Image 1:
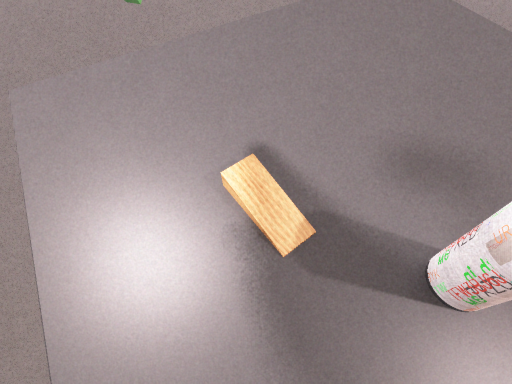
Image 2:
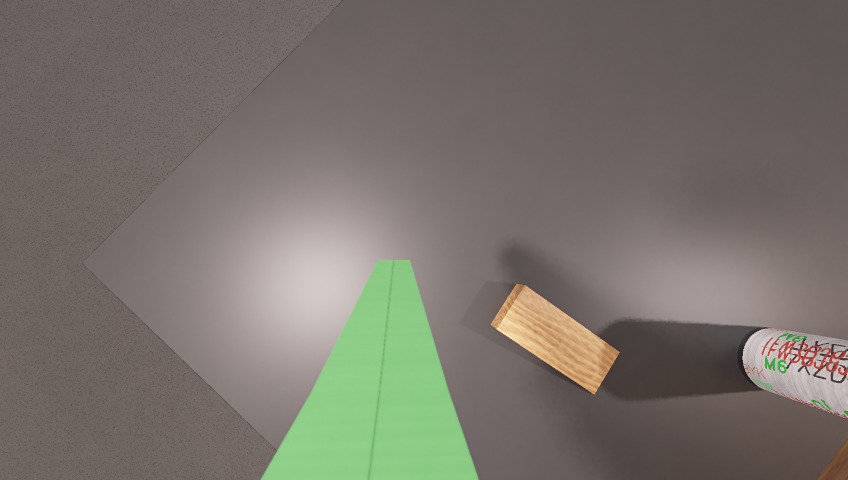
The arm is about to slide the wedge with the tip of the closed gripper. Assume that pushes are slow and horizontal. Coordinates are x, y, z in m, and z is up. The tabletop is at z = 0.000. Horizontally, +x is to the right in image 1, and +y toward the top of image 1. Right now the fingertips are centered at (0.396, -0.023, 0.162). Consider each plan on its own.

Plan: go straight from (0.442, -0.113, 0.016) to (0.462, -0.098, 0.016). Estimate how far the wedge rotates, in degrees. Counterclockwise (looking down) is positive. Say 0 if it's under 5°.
-11

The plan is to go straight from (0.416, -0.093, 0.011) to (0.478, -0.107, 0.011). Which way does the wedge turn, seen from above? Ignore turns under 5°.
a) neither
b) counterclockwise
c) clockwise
c

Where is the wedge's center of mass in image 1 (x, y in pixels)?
(259, 195)

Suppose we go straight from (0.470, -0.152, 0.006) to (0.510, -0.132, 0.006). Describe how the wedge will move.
It slides, and turns counterclockwise by about 30° (seen from above).

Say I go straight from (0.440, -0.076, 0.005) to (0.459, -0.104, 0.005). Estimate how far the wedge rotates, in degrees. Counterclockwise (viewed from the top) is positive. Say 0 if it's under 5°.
19

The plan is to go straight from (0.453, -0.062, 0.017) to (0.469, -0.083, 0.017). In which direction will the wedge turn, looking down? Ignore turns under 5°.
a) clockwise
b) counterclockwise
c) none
c

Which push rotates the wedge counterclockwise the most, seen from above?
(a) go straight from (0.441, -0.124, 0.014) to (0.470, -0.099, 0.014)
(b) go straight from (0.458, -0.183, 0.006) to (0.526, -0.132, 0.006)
(b)
